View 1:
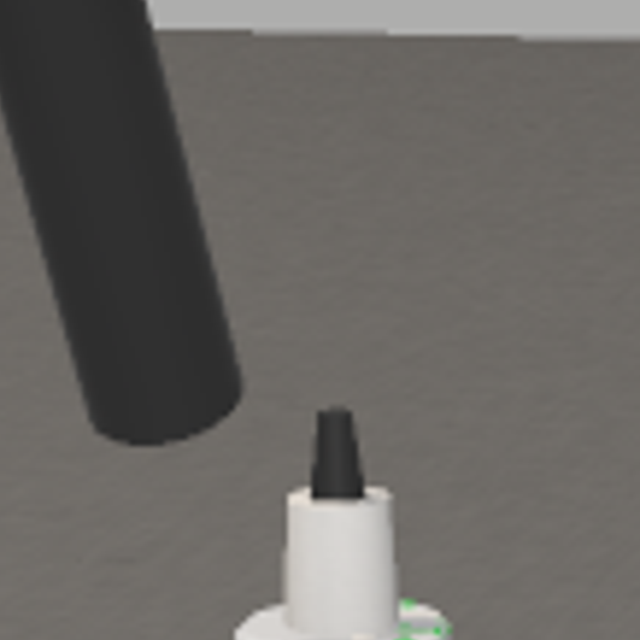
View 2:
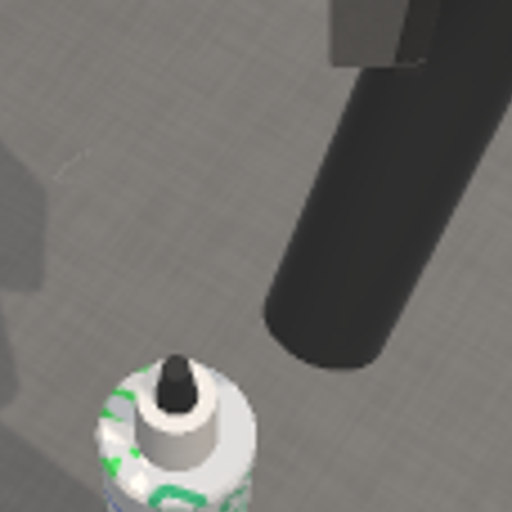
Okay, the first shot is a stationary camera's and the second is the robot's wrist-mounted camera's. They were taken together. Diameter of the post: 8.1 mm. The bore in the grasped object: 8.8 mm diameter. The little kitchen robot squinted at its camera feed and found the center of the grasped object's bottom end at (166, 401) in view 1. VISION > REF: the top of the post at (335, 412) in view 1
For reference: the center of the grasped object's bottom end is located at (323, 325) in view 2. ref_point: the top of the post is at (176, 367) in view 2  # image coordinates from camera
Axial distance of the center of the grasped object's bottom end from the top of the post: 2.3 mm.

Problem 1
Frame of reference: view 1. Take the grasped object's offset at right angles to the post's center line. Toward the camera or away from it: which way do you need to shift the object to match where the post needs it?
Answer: Away

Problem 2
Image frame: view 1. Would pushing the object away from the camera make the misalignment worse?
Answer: No

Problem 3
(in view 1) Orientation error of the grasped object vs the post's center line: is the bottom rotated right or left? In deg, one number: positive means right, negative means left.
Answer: 10

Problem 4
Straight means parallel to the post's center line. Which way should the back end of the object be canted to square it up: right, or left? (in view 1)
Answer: It should be canted right.

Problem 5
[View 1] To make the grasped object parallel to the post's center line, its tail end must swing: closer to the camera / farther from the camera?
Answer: Farther

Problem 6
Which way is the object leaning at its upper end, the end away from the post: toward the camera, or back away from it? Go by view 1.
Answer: Toward the camera

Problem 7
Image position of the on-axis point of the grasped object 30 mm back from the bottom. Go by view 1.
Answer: (65, 27)

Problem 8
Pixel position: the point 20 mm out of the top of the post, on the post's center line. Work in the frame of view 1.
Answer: (324, 131)

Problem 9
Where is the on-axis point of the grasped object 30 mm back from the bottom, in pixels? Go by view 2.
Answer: (462, 27)

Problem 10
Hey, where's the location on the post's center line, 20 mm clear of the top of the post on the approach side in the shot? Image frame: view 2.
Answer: (175, 257)

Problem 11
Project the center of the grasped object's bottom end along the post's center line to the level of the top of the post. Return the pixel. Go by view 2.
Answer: (320, 337)

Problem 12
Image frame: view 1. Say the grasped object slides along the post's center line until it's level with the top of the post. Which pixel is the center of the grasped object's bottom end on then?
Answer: (168, 434)
